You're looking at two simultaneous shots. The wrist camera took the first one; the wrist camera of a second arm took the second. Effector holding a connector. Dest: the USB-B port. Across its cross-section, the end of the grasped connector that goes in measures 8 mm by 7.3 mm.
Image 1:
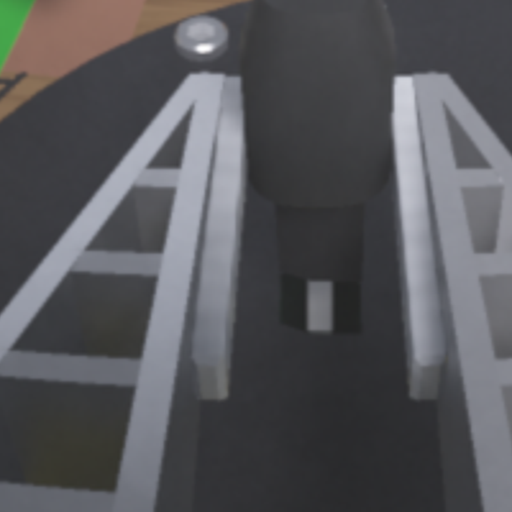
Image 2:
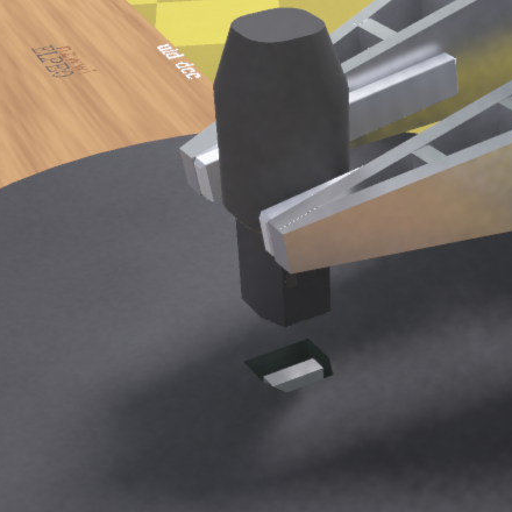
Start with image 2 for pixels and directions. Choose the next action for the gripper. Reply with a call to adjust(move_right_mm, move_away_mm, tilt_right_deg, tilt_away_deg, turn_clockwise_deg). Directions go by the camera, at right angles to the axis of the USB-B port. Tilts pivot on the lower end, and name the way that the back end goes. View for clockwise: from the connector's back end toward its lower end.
adjust(-0.1, -0.1, 0, 1, 0)
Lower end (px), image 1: [320, 248]
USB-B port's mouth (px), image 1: [320, 298]
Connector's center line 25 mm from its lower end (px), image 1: [317, 40]
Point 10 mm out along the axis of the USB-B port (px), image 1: [320, 233]
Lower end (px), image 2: [290, 305]
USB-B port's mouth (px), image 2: [293, 366]
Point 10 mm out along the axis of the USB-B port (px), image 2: [288, 289]
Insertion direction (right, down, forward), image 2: [0.04, 0.80, 0.60]
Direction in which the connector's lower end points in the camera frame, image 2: [0.03, 0.79, 0.61]
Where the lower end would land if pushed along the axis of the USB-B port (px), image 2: [293, 366]
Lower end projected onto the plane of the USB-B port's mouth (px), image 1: [320, 299]
